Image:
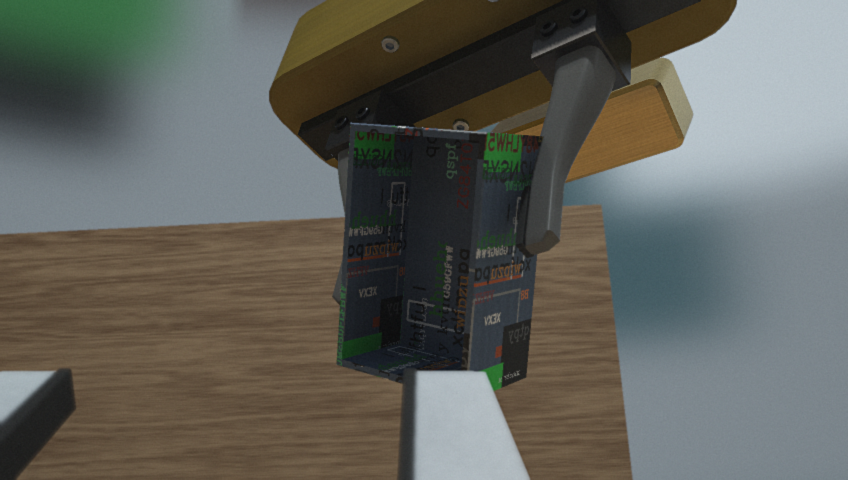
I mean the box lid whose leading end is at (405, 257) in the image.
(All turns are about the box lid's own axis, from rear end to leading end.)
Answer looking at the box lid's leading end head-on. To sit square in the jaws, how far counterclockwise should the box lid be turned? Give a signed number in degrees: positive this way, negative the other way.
23

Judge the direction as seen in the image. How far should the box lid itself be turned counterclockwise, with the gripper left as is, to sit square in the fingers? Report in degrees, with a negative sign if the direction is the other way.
23

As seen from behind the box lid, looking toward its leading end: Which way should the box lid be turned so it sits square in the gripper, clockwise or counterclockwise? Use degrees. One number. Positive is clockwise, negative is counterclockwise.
23

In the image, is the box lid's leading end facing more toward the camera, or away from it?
toward

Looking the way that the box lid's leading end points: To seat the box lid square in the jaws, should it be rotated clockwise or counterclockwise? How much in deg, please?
clockwise, 23°
